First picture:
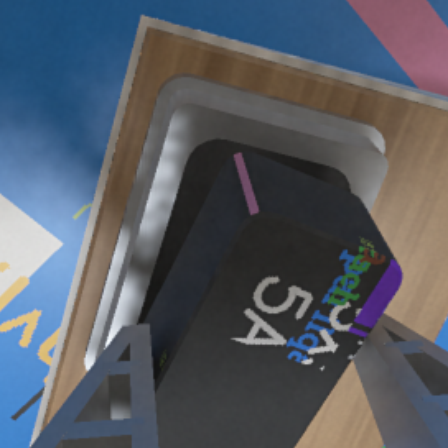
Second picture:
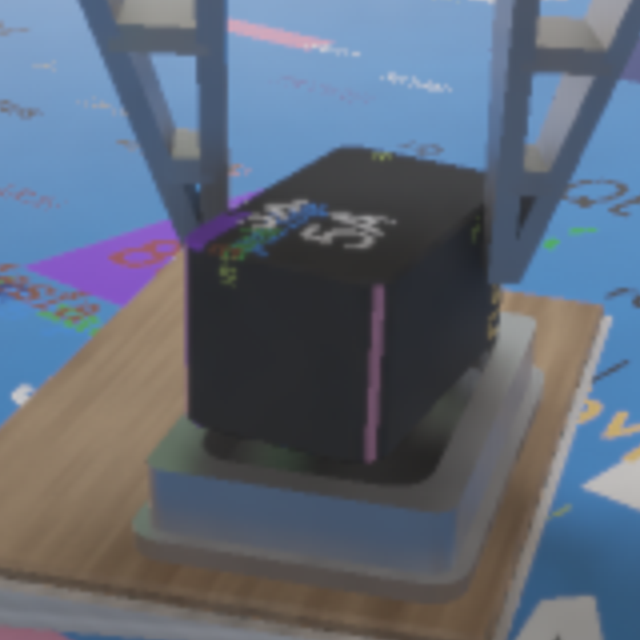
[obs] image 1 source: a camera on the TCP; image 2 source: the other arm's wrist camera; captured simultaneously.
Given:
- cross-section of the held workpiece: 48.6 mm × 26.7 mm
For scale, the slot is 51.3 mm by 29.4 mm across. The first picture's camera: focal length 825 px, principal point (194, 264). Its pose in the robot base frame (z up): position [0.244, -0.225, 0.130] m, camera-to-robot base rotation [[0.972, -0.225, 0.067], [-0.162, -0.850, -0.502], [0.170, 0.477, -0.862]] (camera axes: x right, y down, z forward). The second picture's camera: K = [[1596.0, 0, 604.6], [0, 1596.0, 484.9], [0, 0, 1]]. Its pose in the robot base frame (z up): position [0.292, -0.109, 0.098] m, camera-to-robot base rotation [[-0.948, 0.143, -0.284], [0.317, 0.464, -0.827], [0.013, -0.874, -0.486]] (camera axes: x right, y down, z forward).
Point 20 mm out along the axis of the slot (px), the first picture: (249, 344)
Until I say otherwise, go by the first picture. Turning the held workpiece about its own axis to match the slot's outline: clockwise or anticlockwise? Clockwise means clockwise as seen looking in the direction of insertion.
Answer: Anticlockwise
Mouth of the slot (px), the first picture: (233, 283)
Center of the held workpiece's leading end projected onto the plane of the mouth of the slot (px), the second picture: (353, 382)
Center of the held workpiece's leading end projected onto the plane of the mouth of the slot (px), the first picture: (240, 285)
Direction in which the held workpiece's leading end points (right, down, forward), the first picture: [-0.07, -0.49, 0.87]
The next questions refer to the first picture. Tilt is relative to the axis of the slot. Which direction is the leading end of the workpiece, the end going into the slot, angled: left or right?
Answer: right
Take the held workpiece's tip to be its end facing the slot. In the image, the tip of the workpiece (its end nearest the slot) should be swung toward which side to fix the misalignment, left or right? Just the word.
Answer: left
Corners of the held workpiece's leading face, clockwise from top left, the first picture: (235, 147), (368, 202), (245, 405), (124, 365)
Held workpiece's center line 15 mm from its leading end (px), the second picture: (358, 269)
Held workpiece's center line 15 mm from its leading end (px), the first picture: (251, 334)
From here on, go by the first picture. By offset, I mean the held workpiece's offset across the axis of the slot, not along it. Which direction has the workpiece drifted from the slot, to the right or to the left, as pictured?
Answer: It has drifted to the right.
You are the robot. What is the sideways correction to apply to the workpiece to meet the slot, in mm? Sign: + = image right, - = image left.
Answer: -1.1 mm
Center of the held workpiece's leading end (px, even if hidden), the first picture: (240, 287)
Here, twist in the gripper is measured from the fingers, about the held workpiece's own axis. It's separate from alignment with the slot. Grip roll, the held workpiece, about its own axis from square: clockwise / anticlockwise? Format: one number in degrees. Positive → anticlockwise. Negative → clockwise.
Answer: -26.0
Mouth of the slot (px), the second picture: (362, 383)
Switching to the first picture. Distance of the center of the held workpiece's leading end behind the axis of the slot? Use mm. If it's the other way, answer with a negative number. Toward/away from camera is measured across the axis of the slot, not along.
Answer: 0.6
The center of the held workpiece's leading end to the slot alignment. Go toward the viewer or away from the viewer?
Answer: Toward
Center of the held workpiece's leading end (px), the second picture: (353, 375)
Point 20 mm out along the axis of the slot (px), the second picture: (366, 244)
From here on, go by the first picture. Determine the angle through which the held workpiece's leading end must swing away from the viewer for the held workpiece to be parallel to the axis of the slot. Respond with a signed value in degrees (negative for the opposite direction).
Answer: 1.5
